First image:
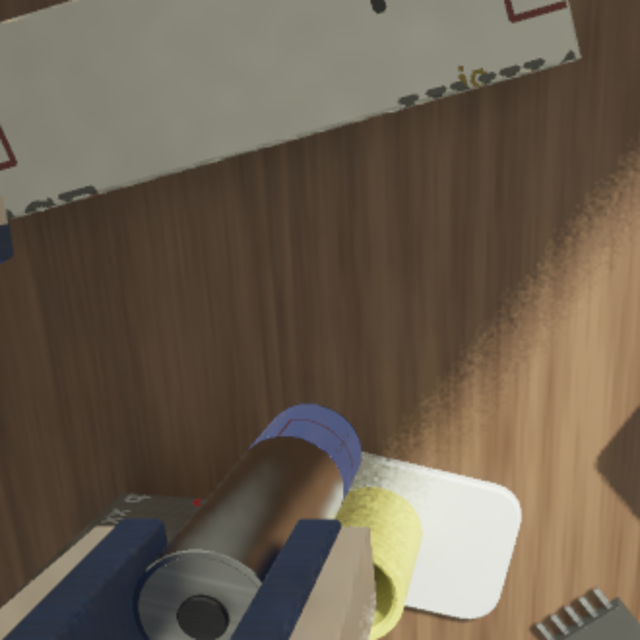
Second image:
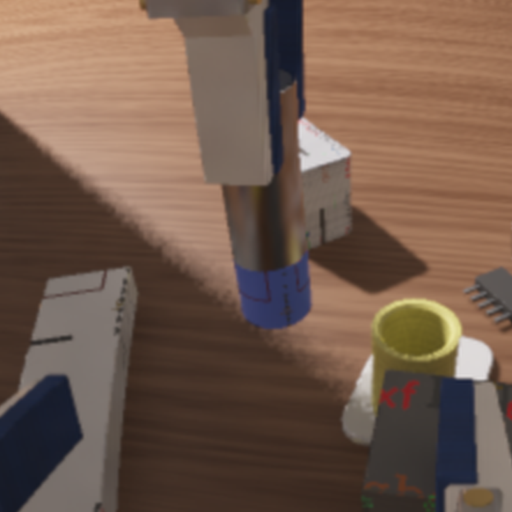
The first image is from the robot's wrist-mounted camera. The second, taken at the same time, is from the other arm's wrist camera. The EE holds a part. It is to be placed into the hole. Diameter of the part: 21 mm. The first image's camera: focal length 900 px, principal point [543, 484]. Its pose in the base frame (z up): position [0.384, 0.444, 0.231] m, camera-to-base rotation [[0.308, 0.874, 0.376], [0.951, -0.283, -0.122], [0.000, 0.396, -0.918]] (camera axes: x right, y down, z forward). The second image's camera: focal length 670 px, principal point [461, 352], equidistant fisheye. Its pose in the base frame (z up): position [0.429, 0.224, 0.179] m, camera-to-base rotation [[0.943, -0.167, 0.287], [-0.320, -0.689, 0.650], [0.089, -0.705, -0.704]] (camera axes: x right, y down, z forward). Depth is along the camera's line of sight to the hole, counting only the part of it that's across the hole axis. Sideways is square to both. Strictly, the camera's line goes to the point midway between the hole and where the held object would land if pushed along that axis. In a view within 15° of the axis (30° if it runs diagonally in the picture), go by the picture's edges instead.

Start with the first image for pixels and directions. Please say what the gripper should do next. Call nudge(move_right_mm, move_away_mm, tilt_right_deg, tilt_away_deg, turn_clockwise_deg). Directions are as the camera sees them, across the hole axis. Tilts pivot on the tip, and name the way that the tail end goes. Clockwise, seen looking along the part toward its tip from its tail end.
nudge(21.6, 35.5, 0, 1, 0)
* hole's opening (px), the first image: [348, 596]
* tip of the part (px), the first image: [313, 449]
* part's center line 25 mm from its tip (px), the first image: [284, 494]
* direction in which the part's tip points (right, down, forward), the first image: [-0.01, -0.38, 0.92]
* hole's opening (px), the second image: [416, 328]
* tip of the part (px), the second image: [277, 306]
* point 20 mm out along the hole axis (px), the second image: [419, 277]
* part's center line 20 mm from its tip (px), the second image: [269, 251]
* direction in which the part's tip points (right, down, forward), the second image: [-0.07, 0.71, 0.70]
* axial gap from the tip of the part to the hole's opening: 8 mm
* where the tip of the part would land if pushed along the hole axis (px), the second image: [279, 326]
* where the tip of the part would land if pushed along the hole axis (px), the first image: [322, 436]
